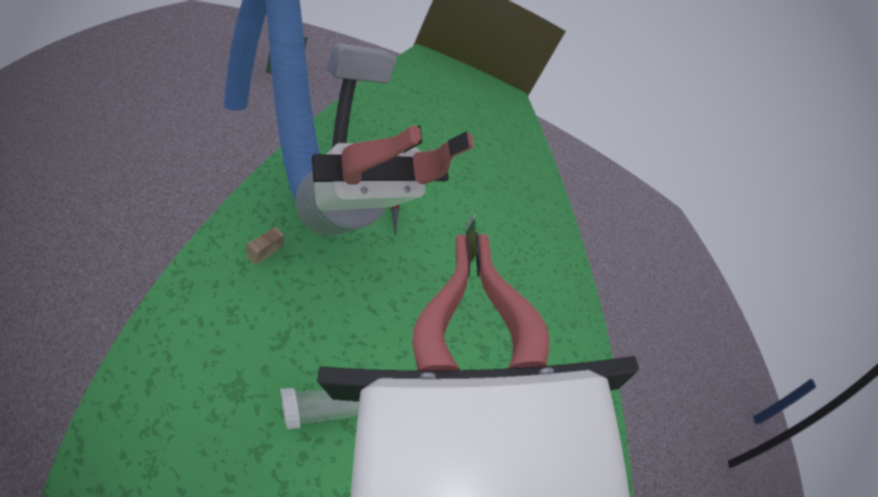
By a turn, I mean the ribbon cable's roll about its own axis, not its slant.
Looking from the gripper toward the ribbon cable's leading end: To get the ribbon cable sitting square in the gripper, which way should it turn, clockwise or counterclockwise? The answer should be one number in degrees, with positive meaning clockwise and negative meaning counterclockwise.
-24.0

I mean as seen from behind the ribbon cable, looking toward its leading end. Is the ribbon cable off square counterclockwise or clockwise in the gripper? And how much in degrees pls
clockwise, 24.0°

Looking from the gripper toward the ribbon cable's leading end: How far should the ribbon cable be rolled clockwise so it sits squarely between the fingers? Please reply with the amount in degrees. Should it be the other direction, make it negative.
-24.0
